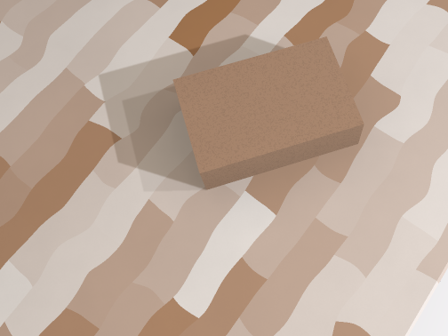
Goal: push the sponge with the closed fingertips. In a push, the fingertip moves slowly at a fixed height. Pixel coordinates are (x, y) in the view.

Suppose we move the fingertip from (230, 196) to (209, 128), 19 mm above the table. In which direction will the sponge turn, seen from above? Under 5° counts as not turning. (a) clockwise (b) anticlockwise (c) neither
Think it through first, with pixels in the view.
In the view, it goes mostly up.
The center of mass is at (267, 112).
The push's line passes left of the center of mass.
Pushing up, left of the center of mass, turns it clockwise.
Answer: a
